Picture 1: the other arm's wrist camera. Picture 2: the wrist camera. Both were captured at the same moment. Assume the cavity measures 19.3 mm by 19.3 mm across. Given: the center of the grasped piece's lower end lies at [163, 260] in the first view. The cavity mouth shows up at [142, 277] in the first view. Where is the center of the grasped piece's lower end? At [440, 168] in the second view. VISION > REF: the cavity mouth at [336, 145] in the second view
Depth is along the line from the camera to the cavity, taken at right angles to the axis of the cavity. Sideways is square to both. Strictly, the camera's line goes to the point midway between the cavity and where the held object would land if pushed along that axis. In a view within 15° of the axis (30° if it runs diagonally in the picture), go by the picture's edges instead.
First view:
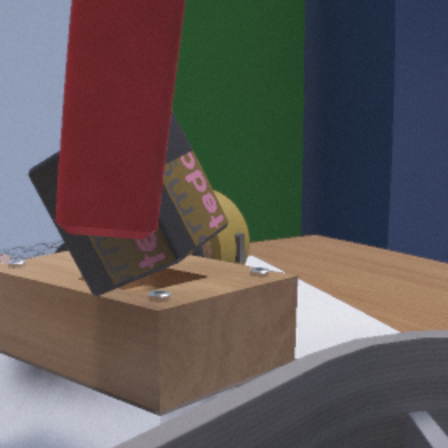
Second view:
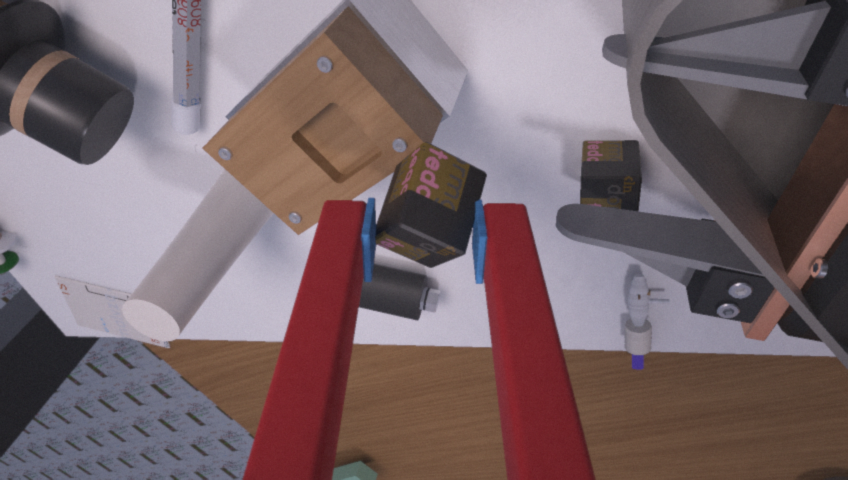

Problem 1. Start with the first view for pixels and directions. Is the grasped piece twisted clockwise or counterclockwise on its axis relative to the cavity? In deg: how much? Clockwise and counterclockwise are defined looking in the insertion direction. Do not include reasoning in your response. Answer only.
Counterclockwise, 15°

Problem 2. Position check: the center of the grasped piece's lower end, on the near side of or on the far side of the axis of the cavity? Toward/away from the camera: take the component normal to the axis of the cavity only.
Near side

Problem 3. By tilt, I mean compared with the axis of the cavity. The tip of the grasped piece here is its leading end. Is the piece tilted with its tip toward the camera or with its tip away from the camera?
It's tilted 5° with its tip toward the camera.

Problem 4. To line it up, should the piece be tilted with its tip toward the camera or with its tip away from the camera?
Tilt it 5° with its tip away from the camera.

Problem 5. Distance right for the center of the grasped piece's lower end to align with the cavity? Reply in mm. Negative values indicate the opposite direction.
-3.6

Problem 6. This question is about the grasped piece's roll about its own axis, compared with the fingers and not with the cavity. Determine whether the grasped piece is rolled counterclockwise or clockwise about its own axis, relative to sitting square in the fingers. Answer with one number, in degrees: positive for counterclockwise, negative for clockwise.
-26

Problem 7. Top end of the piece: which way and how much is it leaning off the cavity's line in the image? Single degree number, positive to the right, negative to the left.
-26°
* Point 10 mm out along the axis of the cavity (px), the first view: [141, 227]
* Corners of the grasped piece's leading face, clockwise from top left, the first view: [96, 296], [150, 258], [228, 226], [179, 262]
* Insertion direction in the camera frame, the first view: [0.00, 0.92, 0.39]
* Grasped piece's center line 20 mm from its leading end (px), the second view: [418, 240]
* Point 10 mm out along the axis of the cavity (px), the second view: [323, 165]
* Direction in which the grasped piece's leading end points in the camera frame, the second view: [0.27, -0.89, 0.36]
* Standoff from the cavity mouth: 9.4 mm
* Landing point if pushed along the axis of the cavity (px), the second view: [448, 148]
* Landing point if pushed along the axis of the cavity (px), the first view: [164, 318]
